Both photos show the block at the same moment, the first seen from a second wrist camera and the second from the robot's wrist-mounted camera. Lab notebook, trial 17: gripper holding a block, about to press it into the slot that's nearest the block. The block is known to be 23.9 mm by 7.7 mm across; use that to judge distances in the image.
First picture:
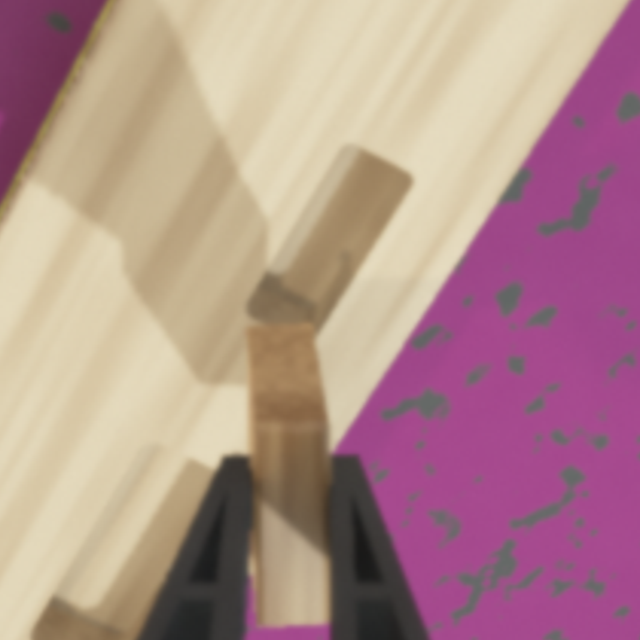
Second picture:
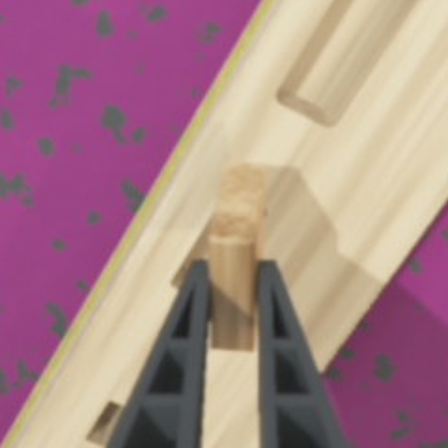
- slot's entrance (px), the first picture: (328, 245)
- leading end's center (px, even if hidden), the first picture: (280, 415)
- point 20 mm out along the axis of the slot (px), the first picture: (328, 327)
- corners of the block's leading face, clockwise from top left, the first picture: (249, 326), (308, 324), (308, 500), (252, 503)
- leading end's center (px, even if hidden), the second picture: (244, 214)
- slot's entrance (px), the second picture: (218, 248)
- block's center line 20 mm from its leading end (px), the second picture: (234, 282)
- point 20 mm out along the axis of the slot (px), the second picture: (214, 307)
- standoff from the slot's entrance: 13 mm
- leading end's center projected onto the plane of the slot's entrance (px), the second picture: (244, 181)
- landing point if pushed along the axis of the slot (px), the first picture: (282, 360)
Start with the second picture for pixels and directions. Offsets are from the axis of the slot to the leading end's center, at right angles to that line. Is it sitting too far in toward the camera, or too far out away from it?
Too far in toward the camera
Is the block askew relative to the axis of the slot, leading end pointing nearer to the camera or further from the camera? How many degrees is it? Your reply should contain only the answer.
nearer, 4°
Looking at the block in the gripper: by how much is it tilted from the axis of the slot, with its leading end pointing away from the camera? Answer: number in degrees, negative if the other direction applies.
-4
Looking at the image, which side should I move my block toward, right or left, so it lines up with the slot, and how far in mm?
Left, 5 mm
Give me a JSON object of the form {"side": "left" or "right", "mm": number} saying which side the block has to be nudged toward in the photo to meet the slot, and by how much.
{"side": "left", "mm": 5}
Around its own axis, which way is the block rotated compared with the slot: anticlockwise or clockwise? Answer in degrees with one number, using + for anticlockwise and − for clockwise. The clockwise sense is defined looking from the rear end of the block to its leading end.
29
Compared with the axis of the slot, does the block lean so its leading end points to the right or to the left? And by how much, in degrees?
right, 4°
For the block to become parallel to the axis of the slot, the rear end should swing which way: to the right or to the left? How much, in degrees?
right, 4°
